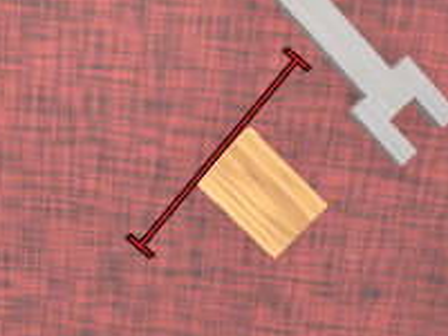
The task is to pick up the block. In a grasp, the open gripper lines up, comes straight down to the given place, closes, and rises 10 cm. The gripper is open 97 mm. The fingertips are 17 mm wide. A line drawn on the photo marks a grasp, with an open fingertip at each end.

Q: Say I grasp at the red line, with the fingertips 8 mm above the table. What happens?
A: It's held firmly, and lifts cleanly.
